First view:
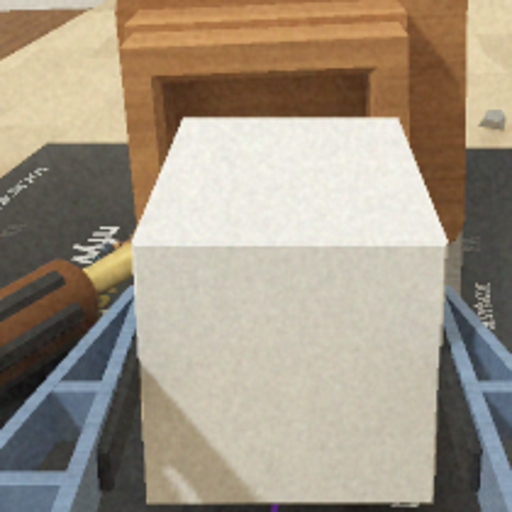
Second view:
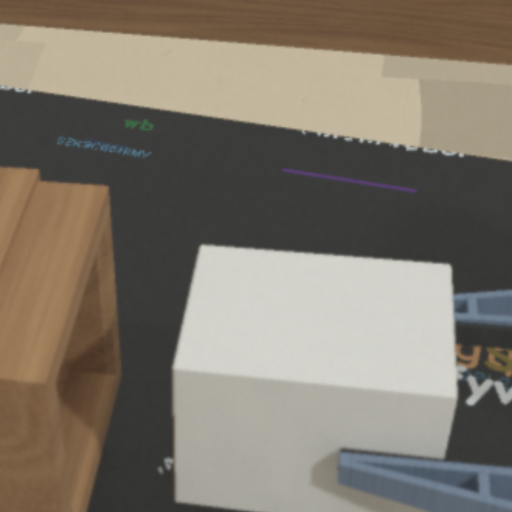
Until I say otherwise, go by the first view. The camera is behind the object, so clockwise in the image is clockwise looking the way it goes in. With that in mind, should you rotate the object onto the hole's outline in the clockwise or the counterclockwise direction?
Rotate it in the counterclockwise direction.

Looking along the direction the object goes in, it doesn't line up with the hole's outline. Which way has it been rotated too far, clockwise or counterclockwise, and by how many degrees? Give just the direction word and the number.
clockwise 3

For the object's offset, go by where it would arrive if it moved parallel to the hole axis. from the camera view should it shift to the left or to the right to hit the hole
to the left

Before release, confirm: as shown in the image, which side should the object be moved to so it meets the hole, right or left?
Left

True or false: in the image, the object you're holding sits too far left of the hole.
False

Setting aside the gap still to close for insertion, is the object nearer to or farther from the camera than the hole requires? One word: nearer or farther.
nearer
